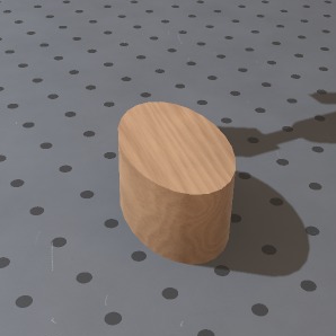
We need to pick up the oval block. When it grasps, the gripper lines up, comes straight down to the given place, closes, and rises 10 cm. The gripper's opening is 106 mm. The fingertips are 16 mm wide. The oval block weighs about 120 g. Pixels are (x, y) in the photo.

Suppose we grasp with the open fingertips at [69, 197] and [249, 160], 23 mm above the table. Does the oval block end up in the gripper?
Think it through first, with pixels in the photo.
Way in: clear.
The fingers overlap it by 21 mm from their tips.
Width at the pads: 57 mm
Once gripped, the pads press on it head-on.
Weight: about 120 g
Center of mass: [173, 177], 0 mm horizontally from the middle of where it's gripped
The pads can hold that.
Answer: Yes
